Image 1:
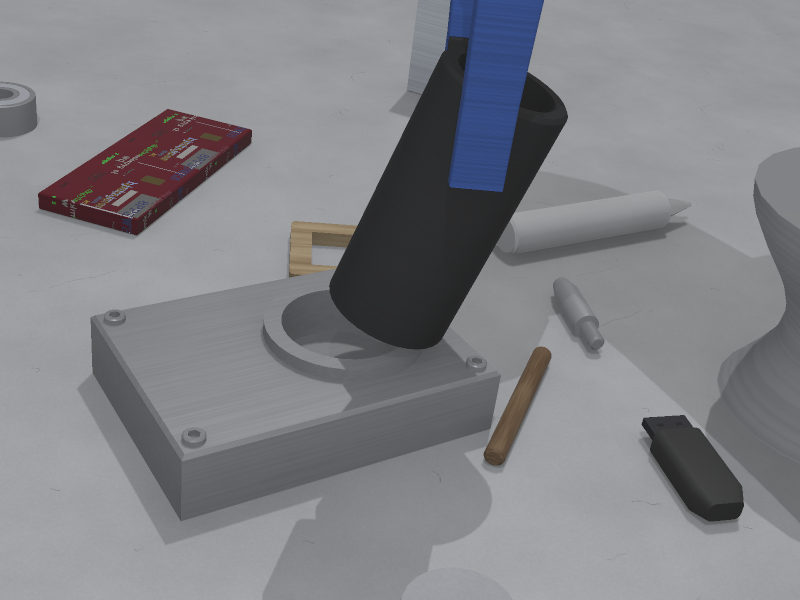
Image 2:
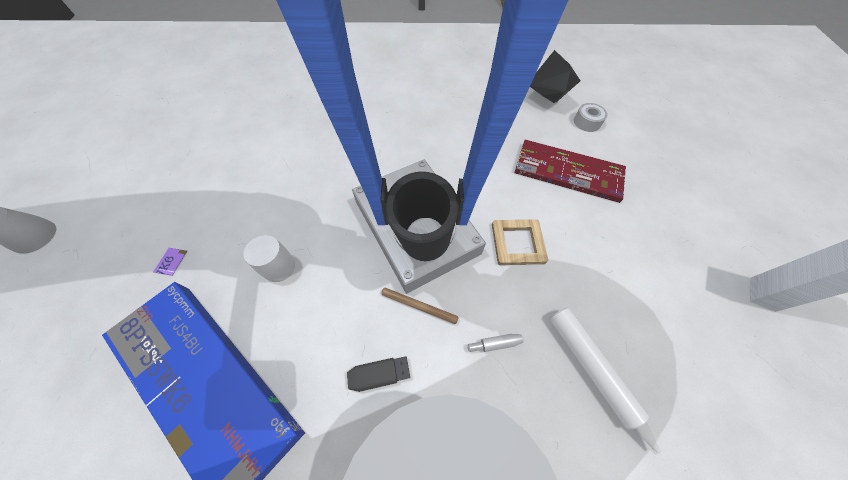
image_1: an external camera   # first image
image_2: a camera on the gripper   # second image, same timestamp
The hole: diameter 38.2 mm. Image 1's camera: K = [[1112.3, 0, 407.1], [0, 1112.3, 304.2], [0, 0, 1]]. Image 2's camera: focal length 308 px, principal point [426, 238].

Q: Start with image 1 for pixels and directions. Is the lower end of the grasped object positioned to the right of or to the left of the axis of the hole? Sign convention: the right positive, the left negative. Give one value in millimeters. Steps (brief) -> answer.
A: Tip at [387, 307], hole at [345, 322]
Gap along the axis ≈ 5.8 mm
Pushed straight in, it lands at [385, 323]
Its miss has a component of 39.8 px to the right
Scale that way ≈ 3.34 px/mm
Offset = 39.8 / 3.34 = 11.9 mm
Final answer: 11.9
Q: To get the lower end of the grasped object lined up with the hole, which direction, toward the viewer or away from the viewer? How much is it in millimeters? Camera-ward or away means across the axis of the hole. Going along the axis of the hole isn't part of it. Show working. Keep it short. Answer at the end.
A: Image 1: tip at [387, 307], hole at [345, 322]
Image 2: tip at [425, 236], hole at [424, 226]
Let g be the gap along the axis, d the offset away from image 1's camera, and s the offset to the right in image 1
s ≈ 11.9 mm
In image 1 it looks 5.8 mm out along the axis: 0.84 g + 0.54 d - 0.01 s = 5.8
In image 2 it looks 1.2 mm across the axis (right is positive): 1.0 d - 0.06 s = 1.2
Solving: g = 5.8 mm, d = 1.9 mm
Final answer: 1.9 mm toward
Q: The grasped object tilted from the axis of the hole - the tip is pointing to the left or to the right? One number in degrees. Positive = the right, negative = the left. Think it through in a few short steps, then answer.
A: Tip at [387, 307]
30 mm back along its center line: [430, 226]
If it were straight, that would be at [398, 217]
The difference has a component of 32.2 px to the right
At about 3.52 px/mm, that's 32.2 / 3.52 = 9.1 mm
Its upper end leans asin(9.1 / 30) = 18° that way, so its tip points to the left
Final answer: -18
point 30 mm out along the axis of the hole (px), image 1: [354, 234]
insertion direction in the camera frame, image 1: [-0.12, 0.85, 0.52]
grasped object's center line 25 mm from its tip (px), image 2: [424, 229]
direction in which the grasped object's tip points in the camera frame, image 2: [0.02, 0.19, 0.98]
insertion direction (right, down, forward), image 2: [-0.01, 0.48, 0.88]
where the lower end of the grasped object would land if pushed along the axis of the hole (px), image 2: [425, 240]
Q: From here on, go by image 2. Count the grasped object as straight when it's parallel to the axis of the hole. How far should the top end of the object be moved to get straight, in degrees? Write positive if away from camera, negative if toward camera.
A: +18°
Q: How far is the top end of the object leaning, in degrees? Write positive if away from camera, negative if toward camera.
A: -18°
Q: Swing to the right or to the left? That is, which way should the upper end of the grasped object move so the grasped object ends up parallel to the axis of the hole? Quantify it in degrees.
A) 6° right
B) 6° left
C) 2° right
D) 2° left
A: C
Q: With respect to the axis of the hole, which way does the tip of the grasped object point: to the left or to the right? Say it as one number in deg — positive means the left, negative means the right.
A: -2
